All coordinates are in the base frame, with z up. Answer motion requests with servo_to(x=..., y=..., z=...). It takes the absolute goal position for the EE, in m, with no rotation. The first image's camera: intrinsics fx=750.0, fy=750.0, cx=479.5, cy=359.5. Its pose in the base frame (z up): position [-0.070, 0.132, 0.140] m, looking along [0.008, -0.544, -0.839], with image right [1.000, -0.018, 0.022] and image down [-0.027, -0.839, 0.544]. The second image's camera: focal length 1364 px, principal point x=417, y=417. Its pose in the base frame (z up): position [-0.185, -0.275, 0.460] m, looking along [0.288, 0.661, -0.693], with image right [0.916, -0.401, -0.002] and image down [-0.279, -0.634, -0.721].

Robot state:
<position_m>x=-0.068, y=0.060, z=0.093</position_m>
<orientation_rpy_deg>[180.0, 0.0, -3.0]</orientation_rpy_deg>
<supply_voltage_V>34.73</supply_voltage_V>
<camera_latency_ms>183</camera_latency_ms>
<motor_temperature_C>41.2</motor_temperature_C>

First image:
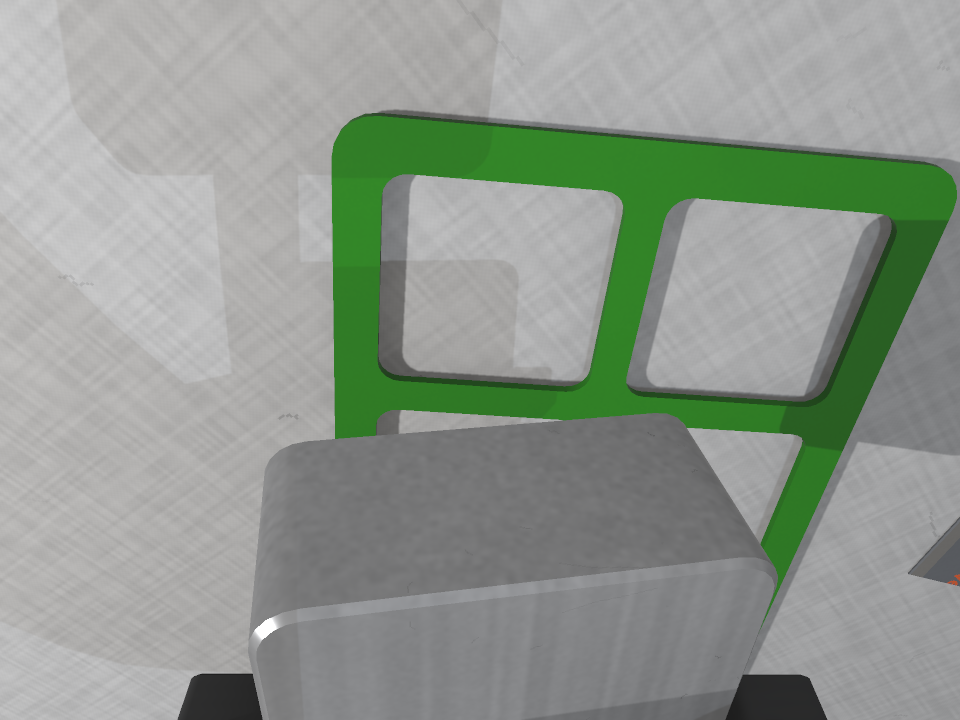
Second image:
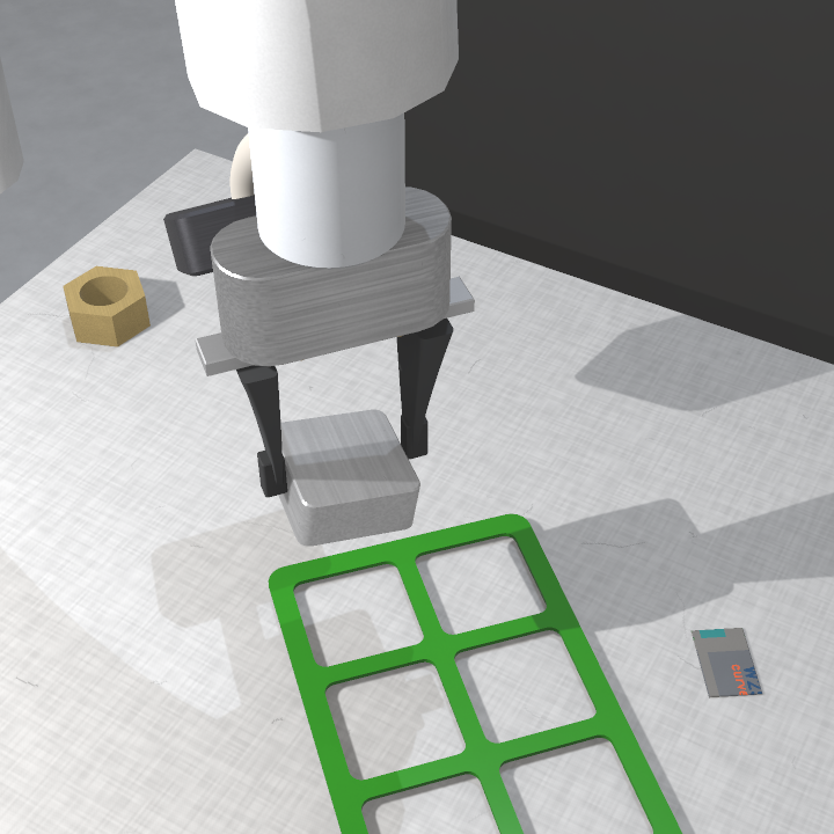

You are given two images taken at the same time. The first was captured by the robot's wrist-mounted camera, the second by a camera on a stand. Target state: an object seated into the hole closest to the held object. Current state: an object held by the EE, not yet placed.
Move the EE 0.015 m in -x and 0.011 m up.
servo_to(x=-0.083, y=0.060, z=0.104)

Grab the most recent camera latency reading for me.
183 ms

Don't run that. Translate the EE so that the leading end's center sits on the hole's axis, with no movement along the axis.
servo_to(x=-0.063, y=0.059, z=0.093)
